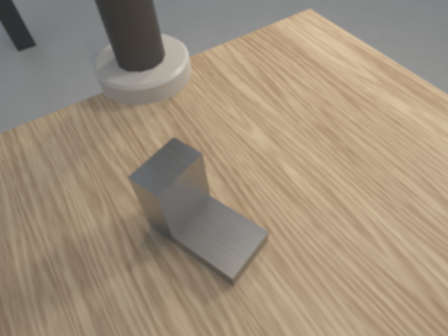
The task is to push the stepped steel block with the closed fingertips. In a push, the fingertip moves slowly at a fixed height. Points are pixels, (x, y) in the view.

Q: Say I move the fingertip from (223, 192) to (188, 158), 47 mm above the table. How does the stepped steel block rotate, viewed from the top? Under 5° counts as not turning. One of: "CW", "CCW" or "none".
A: CCW
